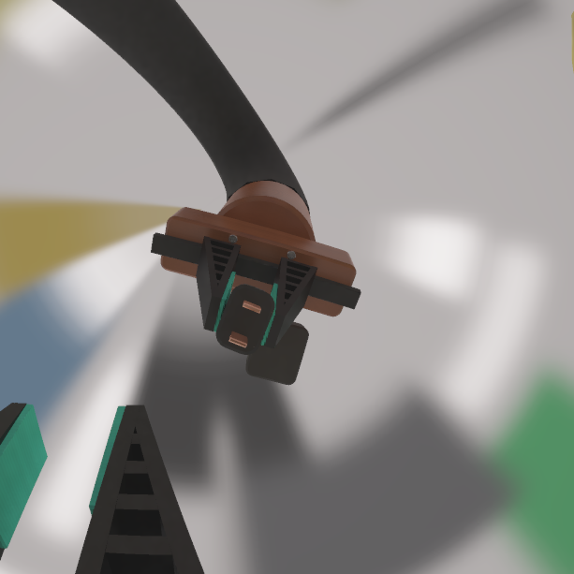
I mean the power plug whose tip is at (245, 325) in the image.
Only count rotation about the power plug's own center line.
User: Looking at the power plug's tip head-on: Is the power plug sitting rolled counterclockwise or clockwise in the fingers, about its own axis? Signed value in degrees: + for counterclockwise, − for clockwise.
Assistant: -6
